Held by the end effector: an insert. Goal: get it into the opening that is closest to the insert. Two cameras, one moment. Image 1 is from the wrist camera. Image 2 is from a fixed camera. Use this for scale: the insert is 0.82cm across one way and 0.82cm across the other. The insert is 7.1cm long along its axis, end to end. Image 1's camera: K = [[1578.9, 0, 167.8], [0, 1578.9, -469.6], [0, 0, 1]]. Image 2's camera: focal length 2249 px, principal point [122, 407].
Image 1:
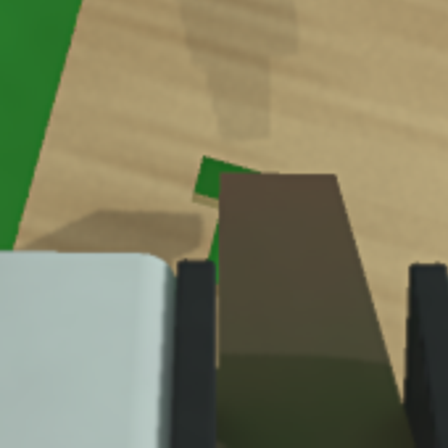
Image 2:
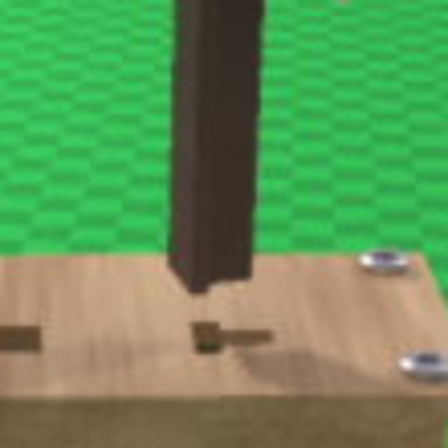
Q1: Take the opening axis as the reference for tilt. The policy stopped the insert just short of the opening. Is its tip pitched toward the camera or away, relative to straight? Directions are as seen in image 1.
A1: Its tip is pitched away from the camera.
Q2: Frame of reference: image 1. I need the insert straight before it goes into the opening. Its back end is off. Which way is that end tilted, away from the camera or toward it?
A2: Toward the camera.
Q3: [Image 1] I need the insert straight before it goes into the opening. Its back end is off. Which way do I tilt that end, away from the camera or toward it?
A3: Away from the camera.
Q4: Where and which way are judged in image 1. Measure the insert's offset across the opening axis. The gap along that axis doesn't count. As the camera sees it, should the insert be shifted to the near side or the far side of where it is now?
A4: the far side
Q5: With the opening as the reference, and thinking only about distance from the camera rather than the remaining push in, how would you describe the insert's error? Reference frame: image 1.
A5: Closer to the camera than the target
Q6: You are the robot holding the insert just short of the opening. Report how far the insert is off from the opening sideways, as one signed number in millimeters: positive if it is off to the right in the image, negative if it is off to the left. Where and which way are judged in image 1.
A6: +2 mm
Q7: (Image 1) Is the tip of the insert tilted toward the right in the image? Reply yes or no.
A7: yes
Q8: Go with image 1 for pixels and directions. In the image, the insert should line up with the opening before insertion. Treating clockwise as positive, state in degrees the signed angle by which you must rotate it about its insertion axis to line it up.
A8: +15°
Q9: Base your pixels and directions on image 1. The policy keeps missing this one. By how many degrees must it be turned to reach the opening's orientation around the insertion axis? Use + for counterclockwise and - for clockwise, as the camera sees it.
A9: -15°
